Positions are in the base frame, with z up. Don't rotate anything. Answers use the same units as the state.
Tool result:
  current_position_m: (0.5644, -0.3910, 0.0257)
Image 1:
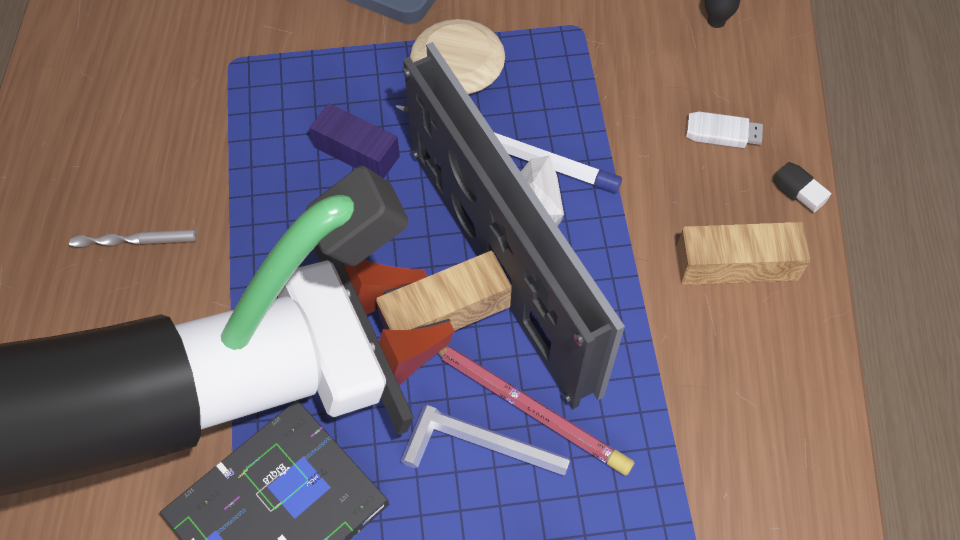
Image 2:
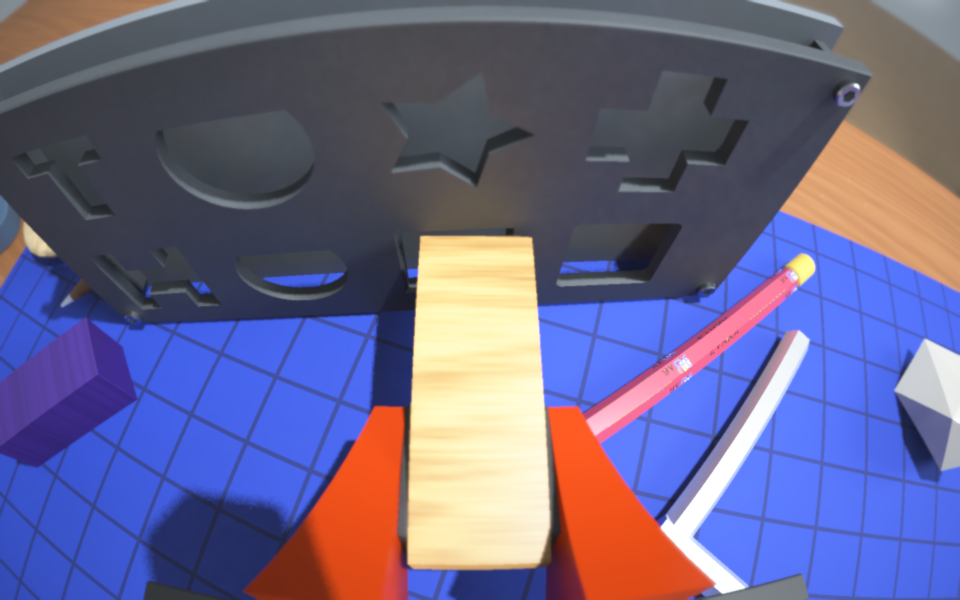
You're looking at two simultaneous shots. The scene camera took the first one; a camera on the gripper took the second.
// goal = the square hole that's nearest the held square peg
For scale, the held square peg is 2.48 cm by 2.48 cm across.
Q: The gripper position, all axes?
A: (0.5644, -0.3910, 0.0257)
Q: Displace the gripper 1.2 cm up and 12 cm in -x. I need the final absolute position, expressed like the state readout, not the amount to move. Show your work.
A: Now at (0.5644, -0.3910, 0.0257)
Move by (-0.1200, 0.0000, 0.0120)
x: 0.5644 - 0.1200 = 0.4444
y: -0.3910 + 0.0000 = -0.3910
z: 0.0257 + 0.0120 = 0.0377
Answer: (0.4444, -0.3910, 0.0377)
